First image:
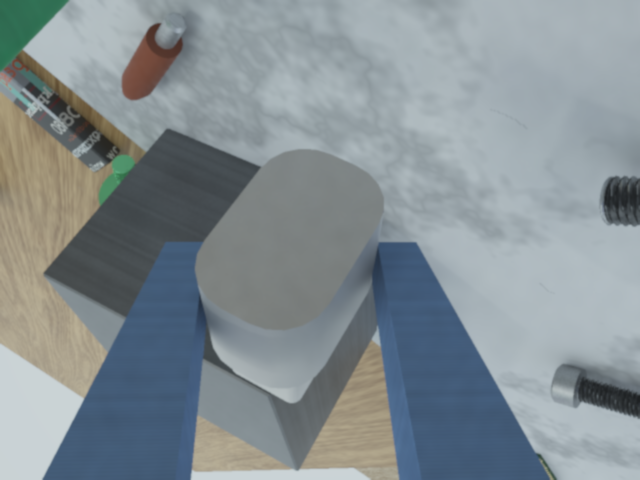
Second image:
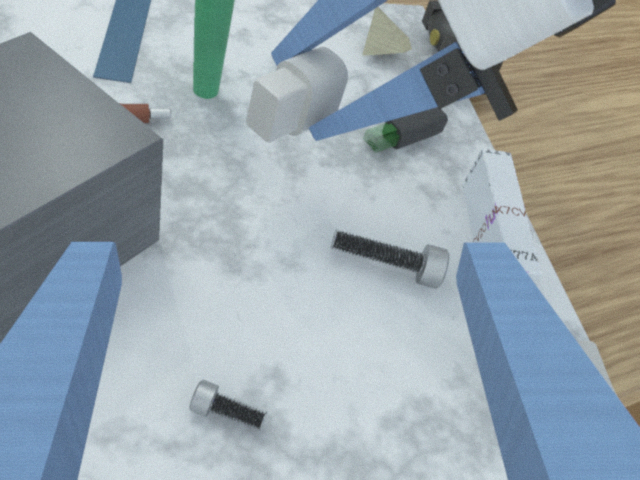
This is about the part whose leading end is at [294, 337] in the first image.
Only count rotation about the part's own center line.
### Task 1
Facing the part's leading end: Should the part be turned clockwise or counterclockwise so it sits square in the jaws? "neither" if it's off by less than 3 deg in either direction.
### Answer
clockwise
